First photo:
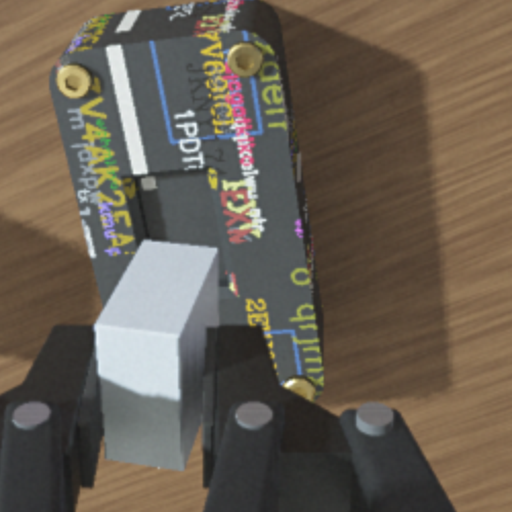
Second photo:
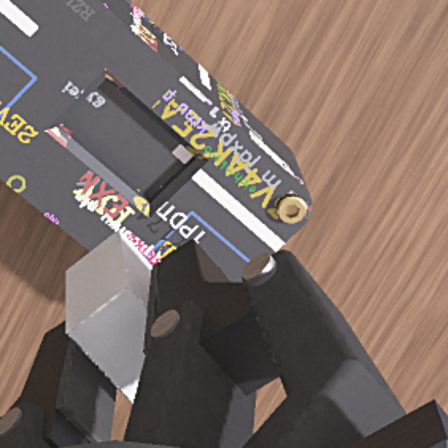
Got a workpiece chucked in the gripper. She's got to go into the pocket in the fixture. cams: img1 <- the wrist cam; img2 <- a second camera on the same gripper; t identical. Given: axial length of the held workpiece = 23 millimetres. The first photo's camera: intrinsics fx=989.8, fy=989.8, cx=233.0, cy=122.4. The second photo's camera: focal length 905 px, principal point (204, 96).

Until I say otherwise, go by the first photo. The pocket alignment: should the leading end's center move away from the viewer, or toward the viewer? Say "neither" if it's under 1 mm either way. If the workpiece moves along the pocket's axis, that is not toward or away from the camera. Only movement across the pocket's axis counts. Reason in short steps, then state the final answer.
The first photo: leading end at (182, 307), pocket at (180, 238)
The second photo: leading end at (134, 296), pocket at (128, 145)
Let g be the gap along the axis, d the offset away from the first photo's camera, and s the offset to the right in the first photo
s ≈ 3.2 mm
In the first photo it looks 10.4 mm out along the axis: 0.51 g + 0.86 d - 0.01 s = 10.4
In the second photo it looks 26.2 mm out along the axis: 0.37 g - 0.81 d + 0.45 s = 26.2
Solving: g = 40.7 mm, d = -12.0 mm
So: Away

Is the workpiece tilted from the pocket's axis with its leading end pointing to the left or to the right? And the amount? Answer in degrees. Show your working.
Leading end at (182, 307)
20 mm back along its center line: (146, 387)
If it were straight, that would be at (164, 387)
The difference has a component of 17.7 px to the left
At about 7.15 px/mm, that's 17.7 / 7.15 = 2.5 mm
Its tail end leans asin(2.5 / 20) = 7° that way, so its leading end points to the right
So: Right, 7 deg

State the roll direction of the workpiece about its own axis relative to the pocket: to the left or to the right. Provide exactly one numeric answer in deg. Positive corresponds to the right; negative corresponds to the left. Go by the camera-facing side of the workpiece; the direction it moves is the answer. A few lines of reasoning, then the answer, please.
Across its leading end, its midline runs from (147, 302) to (219, 311)
Matched to the pocket, that would run from (147, 307) to (218, 306)
So it's rolled about 9° to the right
So: 9

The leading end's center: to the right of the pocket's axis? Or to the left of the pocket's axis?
Right

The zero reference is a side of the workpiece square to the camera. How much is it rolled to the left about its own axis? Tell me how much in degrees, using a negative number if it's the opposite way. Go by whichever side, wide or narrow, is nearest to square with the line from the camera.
22

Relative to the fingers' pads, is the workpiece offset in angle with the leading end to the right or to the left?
Right
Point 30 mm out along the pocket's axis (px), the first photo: (158, 324)
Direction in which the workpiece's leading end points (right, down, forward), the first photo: [0.21, -0.40, 0.89]
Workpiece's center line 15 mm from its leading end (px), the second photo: (141, 337)
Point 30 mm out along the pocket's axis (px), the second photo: (123, 207)
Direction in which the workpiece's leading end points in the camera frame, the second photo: [-0.15, -0.23, 0.96]
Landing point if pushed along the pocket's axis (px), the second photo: (138, 197)
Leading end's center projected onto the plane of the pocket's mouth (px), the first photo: (209, 190)

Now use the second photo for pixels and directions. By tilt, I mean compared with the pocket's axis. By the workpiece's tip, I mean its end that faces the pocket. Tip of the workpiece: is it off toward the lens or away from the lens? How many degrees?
Away from the lens, 6°

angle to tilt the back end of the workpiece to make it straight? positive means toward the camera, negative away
-6°

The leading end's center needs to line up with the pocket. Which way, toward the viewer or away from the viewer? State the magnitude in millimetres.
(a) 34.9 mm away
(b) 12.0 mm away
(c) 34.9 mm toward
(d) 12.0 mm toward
d

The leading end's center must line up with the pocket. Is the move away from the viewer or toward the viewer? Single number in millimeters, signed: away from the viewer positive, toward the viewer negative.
-12.0
